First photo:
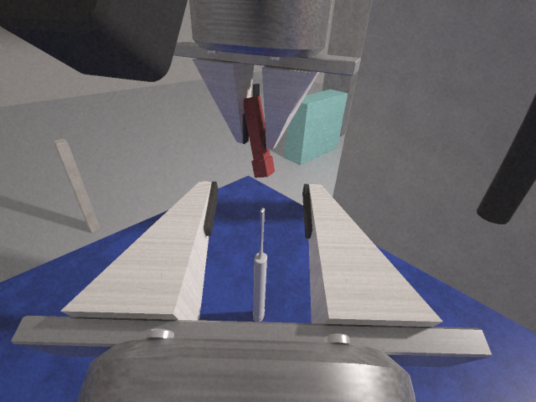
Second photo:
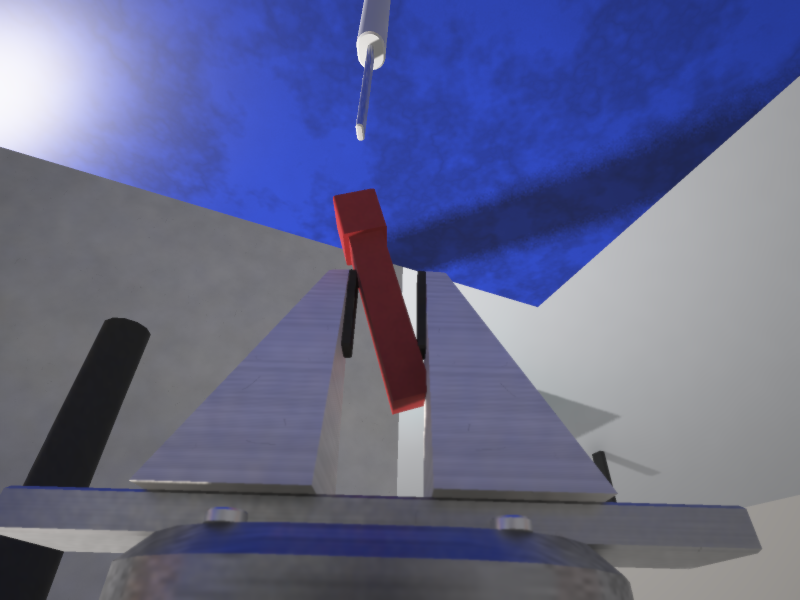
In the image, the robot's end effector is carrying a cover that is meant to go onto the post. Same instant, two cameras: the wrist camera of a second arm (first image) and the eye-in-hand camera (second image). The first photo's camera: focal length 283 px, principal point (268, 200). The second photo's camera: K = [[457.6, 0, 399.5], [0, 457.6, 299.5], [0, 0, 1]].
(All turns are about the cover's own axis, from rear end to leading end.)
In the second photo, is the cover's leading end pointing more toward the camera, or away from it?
Away

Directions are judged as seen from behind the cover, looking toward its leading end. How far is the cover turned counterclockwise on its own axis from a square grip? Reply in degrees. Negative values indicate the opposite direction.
-2

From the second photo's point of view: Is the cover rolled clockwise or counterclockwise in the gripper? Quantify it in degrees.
2° clockwise
